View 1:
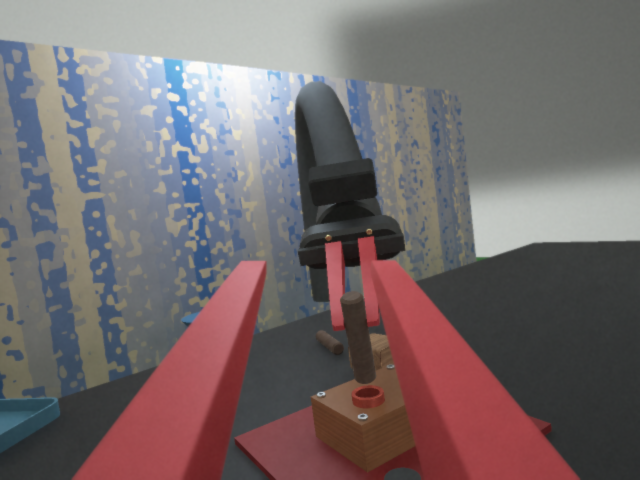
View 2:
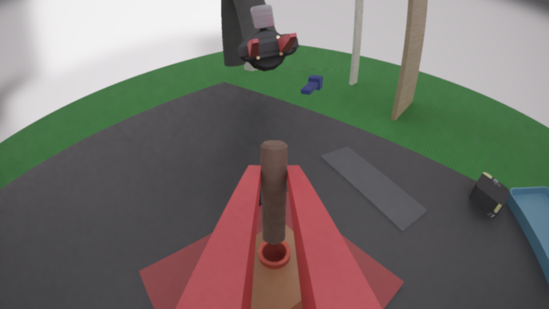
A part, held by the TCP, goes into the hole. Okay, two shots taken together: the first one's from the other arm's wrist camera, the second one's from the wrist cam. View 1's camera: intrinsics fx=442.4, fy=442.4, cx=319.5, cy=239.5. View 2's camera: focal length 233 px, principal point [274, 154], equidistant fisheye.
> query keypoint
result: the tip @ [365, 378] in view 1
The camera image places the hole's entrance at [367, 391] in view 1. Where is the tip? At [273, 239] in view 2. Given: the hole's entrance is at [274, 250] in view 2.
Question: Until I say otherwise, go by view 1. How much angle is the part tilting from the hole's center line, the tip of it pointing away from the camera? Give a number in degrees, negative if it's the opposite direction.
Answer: 17
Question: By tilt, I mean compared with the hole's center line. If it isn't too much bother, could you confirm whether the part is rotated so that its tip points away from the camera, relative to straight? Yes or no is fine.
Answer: Yes
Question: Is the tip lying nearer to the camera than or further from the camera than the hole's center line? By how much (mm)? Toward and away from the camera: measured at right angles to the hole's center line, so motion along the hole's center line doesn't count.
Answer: nearer, 2.7 mm
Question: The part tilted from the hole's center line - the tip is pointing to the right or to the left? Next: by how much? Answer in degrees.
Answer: right, 2 degrees
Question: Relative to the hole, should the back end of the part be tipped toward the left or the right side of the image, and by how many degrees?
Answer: Toward the right side, 2 degrees
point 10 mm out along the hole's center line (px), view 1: [365, 377]
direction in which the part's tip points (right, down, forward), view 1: [0.18, 0.91, 0.37]
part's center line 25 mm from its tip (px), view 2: [273, 205]
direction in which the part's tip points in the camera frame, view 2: [0.00, 0.95, 0.31]
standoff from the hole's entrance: 10.1 mm
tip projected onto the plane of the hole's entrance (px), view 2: [274, 247]
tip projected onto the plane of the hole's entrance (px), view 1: [367, 393]
